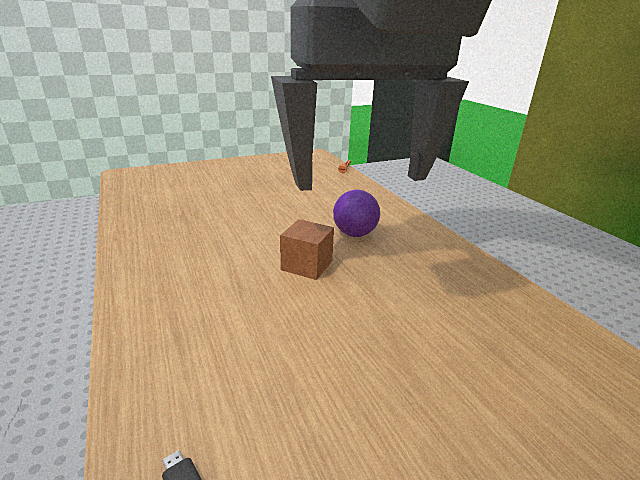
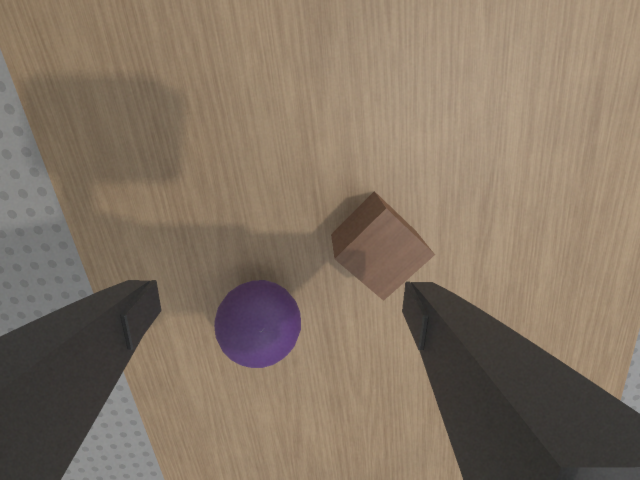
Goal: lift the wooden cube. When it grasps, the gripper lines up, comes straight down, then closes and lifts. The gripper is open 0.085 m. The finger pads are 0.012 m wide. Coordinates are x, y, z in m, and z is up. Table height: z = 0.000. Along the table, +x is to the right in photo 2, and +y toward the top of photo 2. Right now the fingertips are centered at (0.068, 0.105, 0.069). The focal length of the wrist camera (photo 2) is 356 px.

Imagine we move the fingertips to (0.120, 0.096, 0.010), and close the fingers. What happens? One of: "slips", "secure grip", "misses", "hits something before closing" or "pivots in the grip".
secure grip
